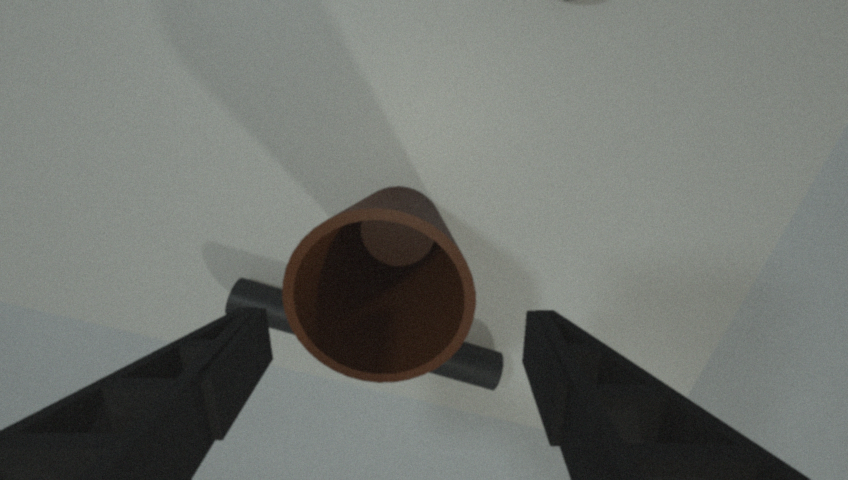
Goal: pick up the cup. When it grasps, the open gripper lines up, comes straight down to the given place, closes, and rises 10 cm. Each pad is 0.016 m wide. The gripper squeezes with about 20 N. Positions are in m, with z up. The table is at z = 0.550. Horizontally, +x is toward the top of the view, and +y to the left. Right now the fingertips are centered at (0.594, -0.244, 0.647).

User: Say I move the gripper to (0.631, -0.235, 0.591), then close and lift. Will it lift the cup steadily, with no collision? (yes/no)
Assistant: no

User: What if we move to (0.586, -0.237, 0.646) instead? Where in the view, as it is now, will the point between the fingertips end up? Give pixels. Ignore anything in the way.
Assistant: (370, 358)

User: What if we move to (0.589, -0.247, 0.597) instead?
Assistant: (415, 275)

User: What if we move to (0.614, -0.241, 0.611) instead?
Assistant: (394, 222)
